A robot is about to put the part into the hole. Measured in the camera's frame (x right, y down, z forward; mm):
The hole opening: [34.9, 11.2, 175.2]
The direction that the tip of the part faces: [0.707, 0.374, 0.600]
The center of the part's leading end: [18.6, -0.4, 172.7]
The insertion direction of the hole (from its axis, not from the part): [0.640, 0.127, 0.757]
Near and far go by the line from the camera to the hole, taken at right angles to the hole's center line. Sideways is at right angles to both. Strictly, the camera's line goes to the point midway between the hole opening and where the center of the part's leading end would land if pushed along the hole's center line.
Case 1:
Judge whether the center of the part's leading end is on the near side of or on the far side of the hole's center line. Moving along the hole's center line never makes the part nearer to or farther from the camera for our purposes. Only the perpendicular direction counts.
far side
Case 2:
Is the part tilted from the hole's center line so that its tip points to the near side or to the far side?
near side
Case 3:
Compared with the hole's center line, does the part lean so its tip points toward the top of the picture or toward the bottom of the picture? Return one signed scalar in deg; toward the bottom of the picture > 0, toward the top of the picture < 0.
13.2
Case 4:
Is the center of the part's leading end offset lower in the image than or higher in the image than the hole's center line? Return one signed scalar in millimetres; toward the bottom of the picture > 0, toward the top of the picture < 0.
-8.2
